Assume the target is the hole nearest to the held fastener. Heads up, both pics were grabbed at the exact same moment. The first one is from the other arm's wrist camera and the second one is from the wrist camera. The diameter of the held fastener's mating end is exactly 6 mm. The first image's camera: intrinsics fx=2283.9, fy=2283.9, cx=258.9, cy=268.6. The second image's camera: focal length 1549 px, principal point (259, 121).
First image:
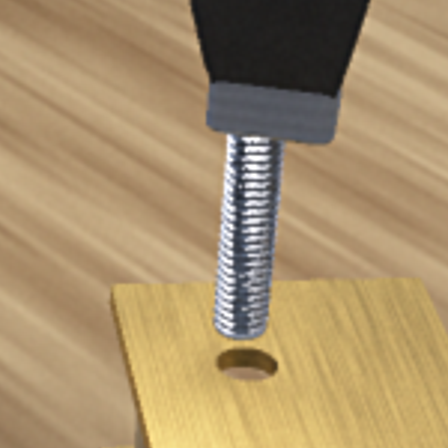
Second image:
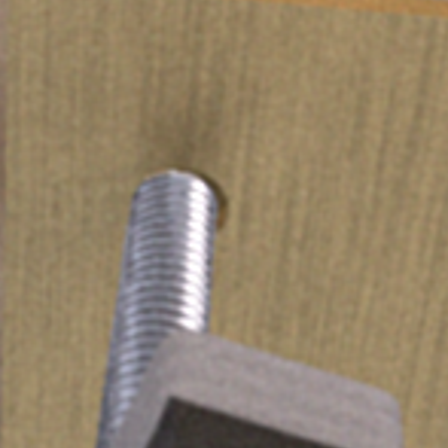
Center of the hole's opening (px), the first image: (247, 364)
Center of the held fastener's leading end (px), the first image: (239, 326)
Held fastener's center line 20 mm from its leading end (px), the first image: (254, 164)
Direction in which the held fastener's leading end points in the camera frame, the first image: [-0.08, 0.84, 0.53]
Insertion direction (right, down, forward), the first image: [-0.09, 0.86, 0.51]
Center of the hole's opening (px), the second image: (181, 207)
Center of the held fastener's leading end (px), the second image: (173, 204)
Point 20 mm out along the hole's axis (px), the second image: (166, 399)
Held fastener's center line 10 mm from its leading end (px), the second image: (163, 298)
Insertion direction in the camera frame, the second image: [0.01, -0.53, 0.85]
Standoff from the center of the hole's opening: 3 mm
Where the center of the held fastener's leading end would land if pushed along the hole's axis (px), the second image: (176, 178)
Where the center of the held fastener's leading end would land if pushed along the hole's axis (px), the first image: (237, 351)
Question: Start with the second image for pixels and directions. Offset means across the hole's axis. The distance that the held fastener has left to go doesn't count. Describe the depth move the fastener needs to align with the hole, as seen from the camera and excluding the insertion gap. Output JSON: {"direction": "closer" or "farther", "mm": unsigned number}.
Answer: {"direction": "farther", "mm": 2}
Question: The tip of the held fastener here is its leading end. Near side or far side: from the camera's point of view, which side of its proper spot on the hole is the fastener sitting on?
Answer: Near side
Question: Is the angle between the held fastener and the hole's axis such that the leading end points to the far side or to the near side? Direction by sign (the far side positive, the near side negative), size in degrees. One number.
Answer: -1
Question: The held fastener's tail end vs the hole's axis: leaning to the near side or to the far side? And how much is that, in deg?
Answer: Far side, 1°
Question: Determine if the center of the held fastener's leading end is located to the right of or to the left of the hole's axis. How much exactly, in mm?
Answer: Left, 1 mm
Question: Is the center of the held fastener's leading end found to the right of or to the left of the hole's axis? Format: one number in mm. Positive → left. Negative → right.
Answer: 1
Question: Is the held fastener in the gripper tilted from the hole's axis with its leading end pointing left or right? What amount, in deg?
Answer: Right, 1°
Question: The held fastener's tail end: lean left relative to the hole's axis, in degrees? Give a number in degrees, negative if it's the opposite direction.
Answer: 1
